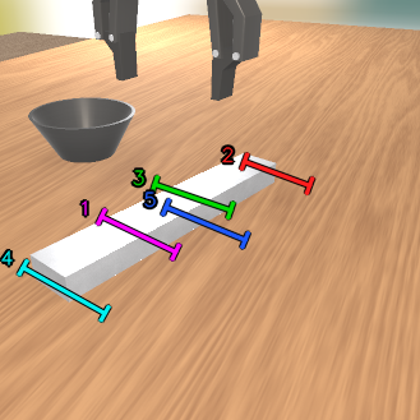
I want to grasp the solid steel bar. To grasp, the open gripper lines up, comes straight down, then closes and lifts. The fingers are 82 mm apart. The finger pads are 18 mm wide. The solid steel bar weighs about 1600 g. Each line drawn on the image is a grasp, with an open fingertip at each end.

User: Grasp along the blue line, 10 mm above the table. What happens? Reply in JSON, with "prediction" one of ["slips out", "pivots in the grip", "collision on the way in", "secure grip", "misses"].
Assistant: {"prediction": "collision on the way in"}
